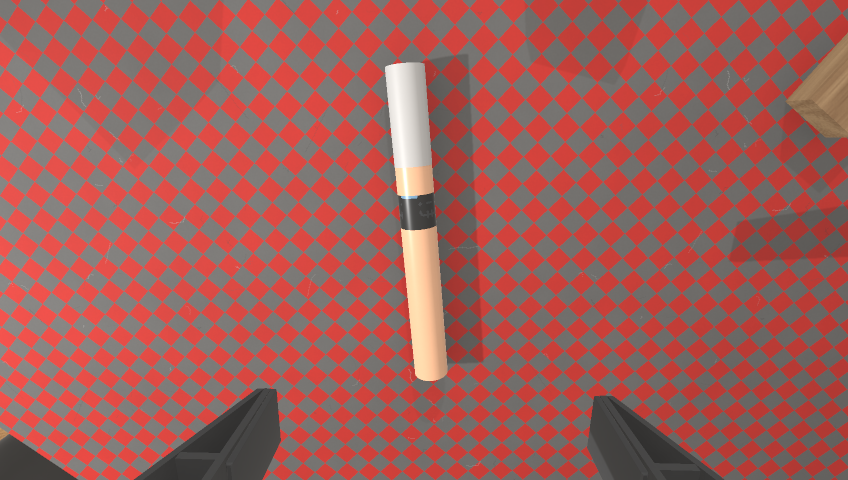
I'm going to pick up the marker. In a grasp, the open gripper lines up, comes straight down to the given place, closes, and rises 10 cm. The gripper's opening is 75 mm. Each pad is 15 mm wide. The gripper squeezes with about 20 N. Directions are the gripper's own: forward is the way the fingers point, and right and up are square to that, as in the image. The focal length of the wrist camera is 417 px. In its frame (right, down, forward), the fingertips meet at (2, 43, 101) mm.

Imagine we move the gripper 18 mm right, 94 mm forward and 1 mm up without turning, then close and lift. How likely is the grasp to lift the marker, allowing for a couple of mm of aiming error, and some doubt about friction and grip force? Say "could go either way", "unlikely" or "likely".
could go either way
